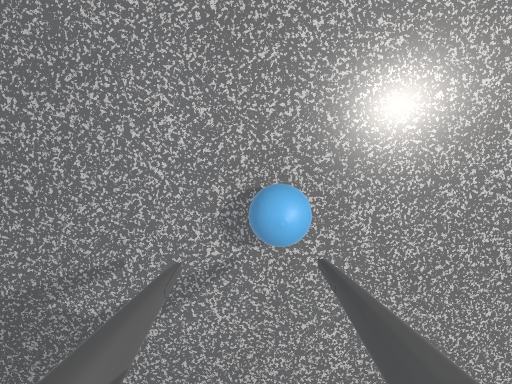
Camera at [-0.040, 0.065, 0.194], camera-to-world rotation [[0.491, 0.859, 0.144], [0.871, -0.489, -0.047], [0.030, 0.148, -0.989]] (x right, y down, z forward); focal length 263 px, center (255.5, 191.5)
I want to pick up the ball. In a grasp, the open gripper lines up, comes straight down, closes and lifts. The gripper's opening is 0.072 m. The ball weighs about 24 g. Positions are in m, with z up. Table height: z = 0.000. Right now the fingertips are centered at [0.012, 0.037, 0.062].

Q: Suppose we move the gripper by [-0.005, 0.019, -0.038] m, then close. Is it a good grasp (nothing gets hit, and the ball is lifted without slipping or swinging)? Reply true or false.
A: true

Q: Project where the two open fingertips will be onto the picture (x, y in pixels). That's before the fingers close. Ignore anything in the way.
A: [217, 221] and [324, 219]
